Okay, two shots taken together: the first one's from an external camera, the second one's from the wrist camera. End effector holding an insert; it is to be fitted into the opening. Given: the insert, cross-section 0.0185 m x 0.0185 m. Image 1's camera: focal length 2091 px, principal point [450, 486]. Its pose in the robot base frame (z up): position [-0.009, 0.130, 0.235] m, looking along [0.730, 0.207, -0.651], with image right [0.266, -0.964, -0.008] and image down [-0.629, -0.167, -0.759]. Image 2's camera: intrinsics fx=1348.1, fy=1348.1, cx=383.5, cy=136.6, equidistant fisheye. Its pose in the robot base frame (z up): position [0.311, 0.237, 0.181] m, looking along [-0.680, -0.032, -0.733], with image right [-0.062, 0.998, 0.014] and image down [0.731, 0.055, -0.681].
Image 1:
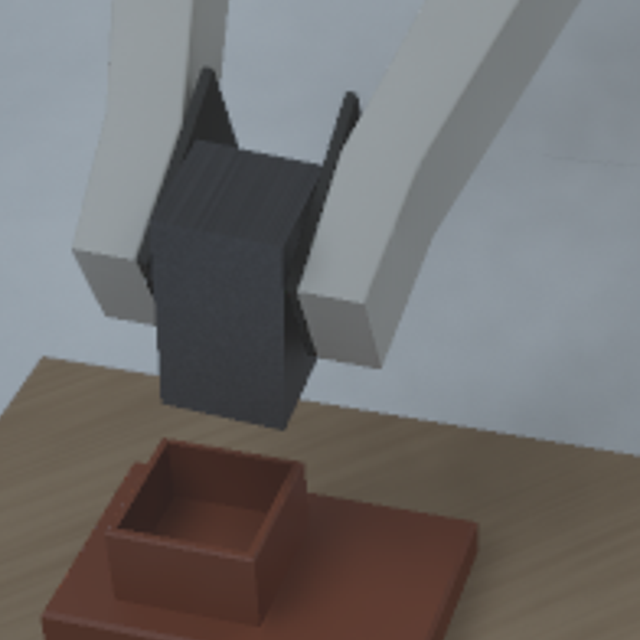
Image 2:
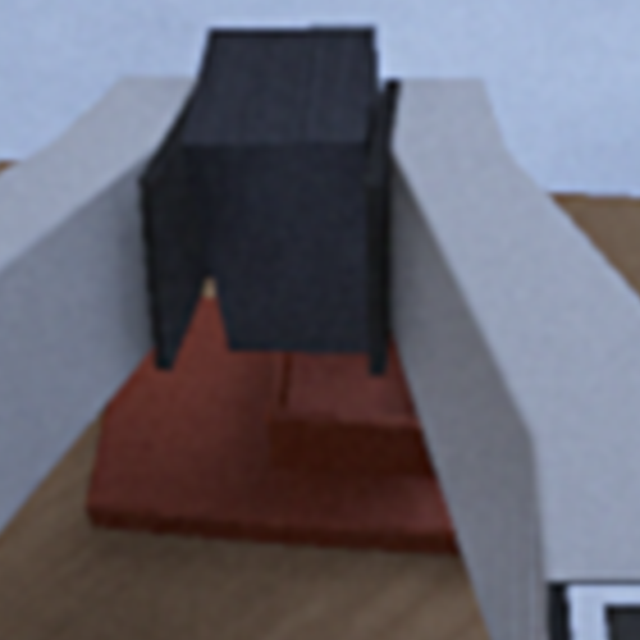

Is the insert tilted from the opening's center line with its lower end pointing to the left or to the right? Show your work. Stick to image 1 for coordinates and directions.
Lower end at [243, 375]
30 mm back along its center line: [238, 212]
If it were straight, that would be at [227, 200]
The difference has a component of 9.9 px to the right
At about 7.4 px/mm, that's 9.9 / 7.4 = 1.3 mm
Its top leans asin(1.3 / 30) = 2° that way, so its lower end points to the left
Final answer: left
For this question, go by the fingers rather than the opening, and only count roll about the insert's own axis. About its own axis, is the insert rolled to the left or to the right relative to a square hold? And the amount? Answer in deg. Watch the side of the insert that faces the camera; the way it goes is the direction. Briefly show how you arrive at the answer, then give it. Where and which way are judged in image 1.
Across its lower end, its midline runs from [183, 362] to [304, 388]
Square in the fingers, that would run from [183, 362] to [304, 388]
So it's rolled about 0°
Final answer: 0°
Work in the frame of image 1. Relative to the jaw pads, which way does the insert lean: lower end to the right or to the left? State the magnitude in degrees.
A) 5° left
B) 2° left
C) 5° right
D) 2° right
B
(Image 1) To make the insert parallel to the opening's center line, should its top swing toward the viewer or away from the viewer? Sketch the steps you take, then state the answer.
If it were straight, the insert would be seen about 53° from end-on
It's seen about 47° from end-on
Its top leans 53 - 47 = 6° toward the viewer, so its lower end points away from the viewer
Final answer: away
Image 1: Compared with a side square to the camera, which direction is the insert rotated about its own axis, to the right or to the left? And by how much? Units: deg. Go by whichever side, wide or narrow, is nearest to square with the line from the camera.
20° left
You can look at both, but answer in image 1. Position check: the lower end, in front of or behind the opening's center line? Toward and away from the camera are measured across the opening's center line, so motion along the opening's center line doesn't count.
behind
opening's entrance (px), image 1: [206, 495]
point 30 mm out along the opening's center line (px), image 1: [188, 335]
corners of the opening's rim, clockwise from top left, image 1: [167, 442], [293, 464], [247, 552], [116, 528]
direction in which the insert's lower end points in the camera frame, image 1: [-0.05, 0.70, 0.72]
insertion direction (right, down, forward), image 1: [0.01, 0.76, 0.65]
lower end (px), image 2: [313, 292]
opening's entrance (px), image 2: [361, 349]
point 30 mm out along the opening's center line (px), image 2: [362, 206]
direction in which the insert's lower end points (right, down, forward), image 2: [0.06, 0.73, 0.68]
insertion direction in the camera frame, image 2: [-0.01, 0.68, 0.73]
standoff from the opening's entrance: 19.8 mm
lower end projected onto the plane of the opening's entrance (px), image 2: [317, 380]
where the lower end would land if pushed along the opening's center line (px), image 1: [252, 478]
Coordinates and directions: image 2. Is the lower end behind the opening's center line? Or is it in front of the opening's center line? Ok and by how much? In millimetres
5.0 mm in front
